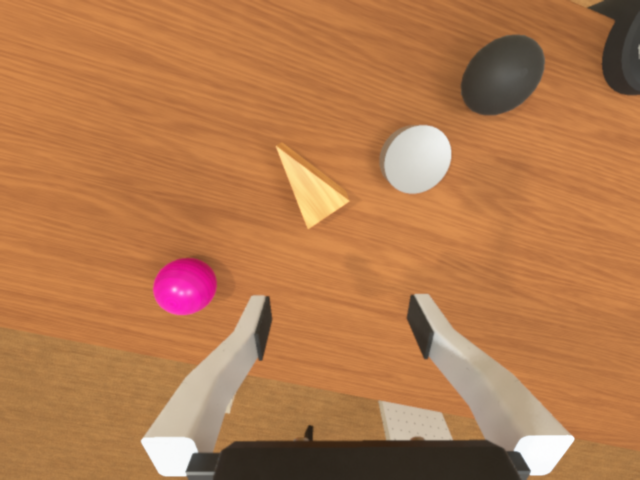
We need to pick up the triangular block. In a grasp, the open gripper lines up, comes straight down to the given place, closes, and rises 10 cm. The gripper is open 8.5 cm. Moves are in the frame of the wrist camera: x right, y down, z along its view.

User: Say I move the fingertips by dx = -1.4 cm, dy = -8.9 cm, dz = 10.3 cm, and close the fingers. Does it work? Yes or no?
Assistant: Yes

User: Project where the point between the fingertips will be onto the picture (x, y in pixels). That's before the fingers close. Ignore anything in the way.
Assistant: (318, 193)
